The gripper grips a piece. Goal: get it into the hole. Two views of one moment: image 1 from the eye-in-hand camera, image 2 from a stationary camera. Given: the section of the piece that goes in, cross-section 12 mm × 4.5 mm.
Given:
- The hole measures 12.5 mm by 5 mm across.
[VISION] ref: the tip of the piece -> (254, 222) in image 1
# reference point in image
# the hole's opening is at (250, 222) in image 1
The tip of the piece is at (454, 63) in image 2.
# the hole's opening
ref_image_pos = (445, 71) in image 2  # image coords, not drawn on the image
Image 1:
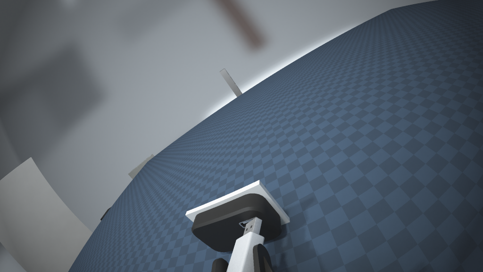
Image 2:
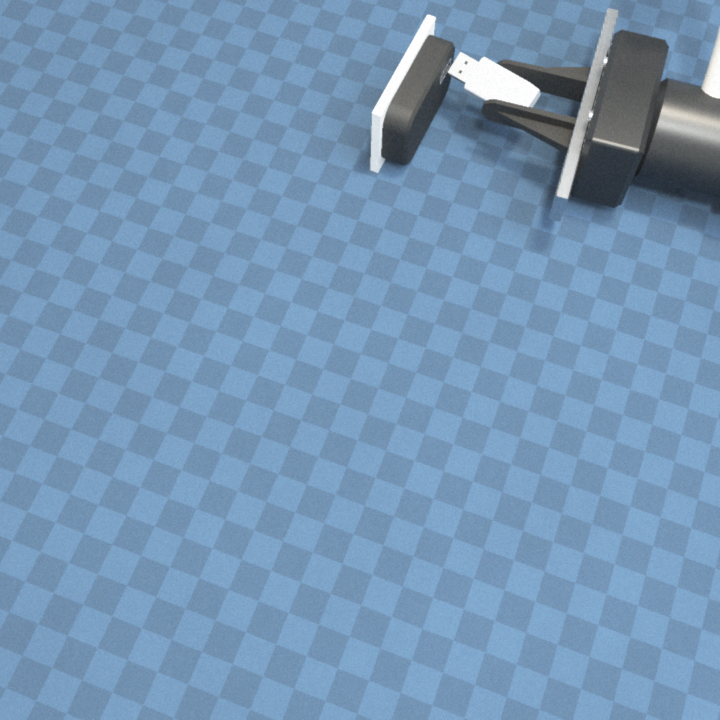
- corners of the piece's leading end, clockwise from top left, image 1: (246, 223), (256, 216), (262, 219), (252, 226)
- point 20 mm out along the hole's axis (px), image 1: (248, 248)
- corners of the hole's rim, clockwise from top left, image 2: (450, 59), (449, 65), (440, 83), (441, 76)
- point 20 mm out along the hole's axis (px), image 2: (482, 84)
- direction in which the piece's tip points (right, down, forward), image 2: [-0.81, -0.54, 0.23]
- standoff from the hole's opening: 2.8 mm
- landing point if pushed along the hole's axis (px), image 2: (449, 61)
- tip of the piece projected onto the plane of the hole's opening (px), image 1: (254, 218)
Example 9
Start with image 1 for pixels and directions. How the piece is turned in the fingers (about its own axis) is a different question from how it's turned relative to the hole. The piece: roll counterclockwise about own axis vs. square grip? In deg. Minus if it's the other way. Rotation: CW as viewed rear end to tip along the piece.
26
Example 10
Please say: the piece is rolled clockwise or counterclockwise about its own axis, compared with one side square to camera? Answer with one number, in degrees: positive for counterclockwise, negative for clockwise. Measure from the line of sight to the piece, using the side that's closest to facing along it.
-25
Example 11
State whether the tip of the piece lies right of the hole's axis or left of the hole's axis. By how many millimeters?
2.5 mm right
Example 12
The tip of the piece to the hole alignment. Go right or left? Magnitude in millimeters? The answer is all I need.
2.5 mm left
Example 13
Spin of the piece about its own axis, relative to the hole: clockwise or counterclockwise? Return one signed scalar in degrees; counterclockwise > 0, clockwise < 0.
25
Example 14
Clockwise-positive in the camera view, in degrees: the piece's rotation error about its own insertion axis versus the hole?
-25°
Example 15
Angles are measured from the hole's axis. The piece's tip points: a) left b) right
b
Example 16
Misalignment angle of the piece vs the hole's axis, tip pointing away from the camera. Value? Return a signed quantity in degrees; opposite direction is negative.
-7
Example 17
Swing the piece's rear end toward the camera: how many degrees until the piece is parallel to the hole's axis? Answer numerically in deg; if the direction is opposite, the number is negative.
7
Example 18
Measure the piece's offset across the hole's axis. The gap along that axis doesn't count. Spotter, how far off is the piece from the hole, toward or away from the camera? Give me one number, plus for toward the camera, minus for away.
+4.5 mm
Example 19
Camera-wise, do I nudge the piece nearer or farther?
farther
